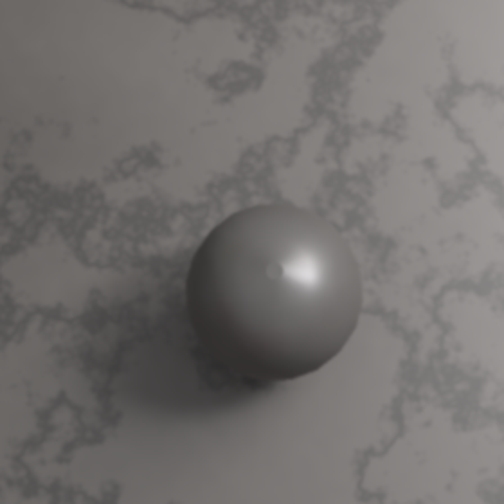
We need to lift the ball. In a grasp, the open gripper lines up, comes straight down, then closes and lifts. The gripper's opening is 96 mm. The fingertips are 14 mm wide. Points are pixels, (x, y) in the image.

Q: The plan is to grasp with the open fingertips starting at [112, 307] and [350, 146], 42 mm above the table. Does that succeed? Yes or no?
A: No
